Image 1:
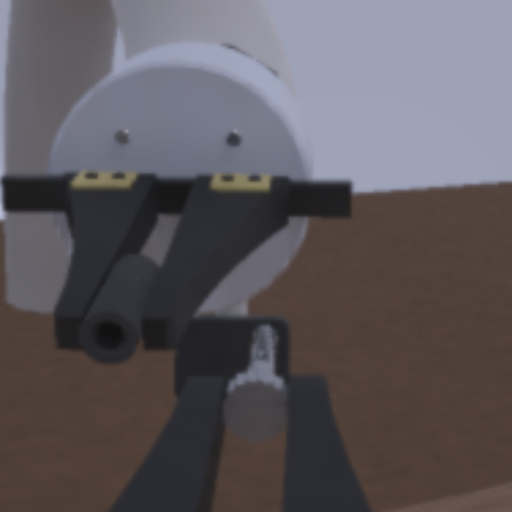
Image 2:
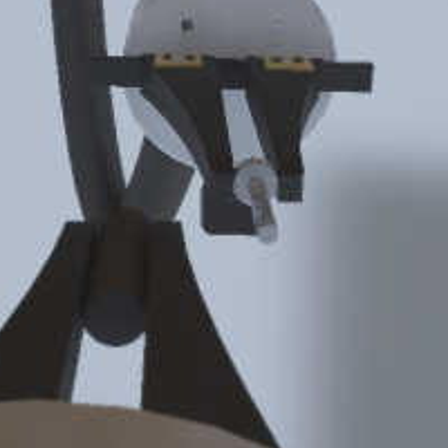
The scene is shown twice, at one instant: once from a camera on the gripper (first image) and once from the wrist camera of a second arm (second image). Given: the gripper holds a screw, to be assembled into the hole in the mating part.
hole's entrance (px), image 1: [108, 338]
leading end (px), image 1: [265, 336]
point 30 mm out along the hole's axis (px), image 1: [78, 399]
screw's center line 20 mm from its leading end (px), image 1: [260, 374]
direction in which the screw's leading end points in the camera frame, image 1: [-0.03, -0.29, 0.96]
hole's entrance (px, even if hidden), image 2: [125, 231]
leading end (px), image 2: [267, 234]
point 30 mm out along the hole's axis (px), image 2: [131, 183]
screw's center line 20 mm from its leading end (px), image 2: [259, 202]
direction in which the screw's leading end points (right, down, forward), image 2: [0.00, 0.28, -0.96]
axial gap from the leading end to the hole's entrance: 0.2 mm
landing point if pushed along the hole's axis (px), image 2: [268, 235]
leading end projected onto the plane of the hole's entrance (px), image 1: [265, 336]
